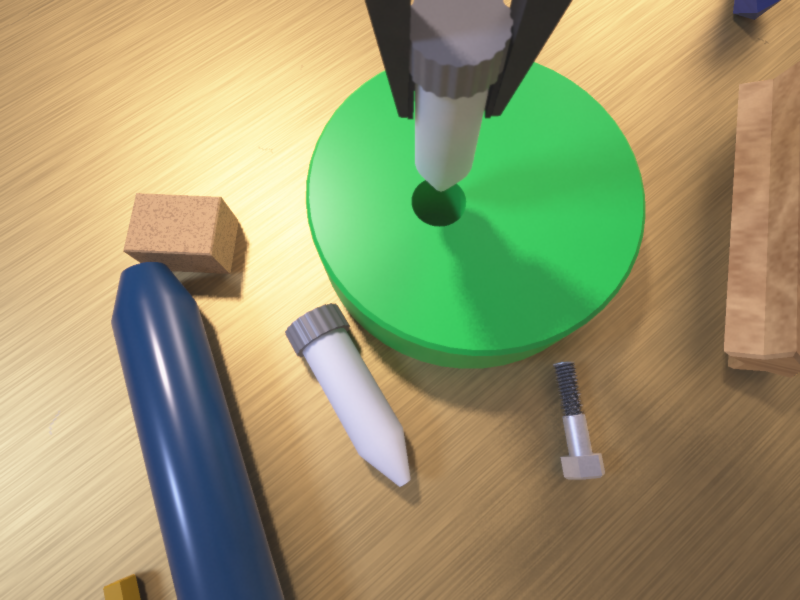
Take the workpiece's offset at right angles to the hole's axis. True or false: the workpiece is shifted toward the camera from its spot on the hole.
False

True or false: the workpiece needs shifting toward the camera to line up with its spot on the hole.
True

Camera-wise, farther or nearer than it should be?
Farther

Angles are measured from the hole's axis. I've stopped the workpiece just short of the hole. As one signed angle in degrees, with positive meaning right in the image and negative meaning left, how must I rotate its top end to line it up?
2°
